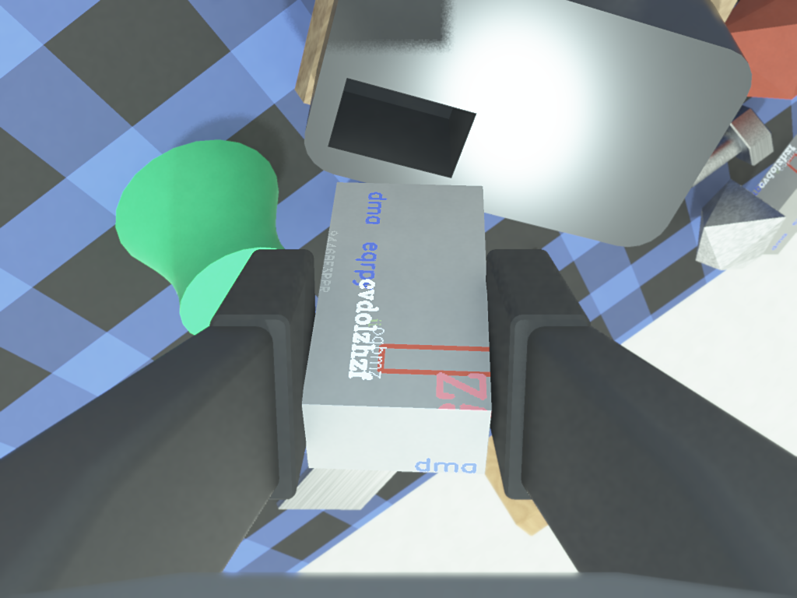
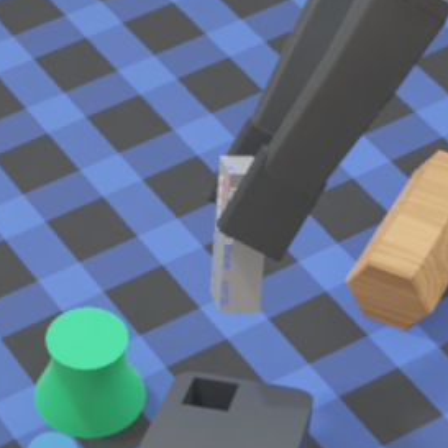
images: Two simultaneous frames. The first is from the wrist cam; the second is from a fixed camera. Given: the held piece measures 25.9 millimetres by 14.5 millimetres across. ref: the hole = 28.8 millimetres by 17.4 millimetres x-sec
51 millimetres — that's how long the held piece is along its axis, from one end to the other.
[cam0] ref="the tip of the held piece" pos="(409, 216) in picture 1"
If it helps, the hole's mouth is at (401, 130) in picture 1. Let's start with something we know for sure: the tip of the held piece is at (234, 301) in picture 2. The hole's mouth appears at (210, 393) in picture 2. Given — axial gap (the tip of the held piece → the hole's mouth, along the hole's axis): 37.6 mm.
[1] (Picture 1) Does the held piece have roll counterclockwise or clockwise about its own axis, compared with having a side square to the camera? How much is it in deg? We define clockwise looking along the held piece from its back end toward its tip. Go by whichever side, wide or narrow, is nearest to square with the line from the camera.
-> counterclockwise, 2°

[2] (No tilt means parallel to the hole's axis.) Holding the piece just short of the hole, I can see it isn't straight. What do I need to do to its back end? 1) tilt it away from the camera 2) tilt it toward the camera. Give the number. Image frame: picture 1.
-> 2

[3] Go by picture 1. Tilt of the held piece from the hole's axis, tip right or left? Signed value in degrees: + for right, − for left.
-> 2

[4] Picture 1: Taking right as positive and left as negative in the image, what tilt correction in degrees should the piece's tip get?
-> -2°

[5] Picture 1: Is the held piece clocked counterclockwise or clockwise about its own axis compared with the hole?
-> counterclockwise

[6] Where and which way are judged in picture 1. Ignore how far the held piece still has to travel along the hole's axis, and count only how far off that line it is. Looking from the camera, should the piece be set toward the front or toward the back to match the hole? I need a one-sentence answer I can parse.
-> It should be set toward the back.

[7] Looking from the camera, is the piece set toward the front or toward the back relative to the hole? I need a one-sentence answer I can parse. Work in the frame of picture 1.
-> It is set toward the front.
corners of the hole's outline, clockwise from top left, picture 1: (346, 77), (477, 113), (451, 178), (327, 146)
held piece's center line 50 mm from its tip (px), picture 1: (396, 434)
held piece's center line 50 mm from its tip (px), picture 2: (244, 168)
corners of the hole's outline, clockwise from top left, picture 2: (194, 376), (239, 384), (227, 411), (180, 404)
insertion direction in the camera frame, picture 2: [-0.08, 0.94, 0.34]
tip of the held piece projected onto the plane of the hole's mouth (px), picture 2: (223, 396)
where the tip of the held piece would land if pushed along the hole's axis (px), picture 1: (411, 111)

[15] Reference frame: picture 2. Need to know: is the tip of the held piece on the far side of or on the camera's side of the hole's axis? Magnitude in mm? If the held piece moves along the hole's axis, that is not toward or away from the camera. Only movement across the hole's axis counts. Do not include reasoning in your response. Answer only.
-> camera's side, 1.4 mm

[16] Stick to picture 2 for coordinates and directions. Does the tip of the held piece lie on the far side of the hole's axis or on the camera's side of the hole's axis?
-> camera's side

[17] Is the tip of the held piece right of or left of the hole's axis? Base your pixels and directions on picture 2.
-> right

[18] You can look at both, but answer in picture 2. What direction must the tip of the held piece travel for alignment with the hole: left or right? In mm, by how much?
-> left, 4.8 mm

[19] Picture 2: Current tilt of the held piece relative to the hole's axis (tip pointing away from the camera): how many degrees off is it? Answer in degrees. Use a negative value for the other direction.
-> -1
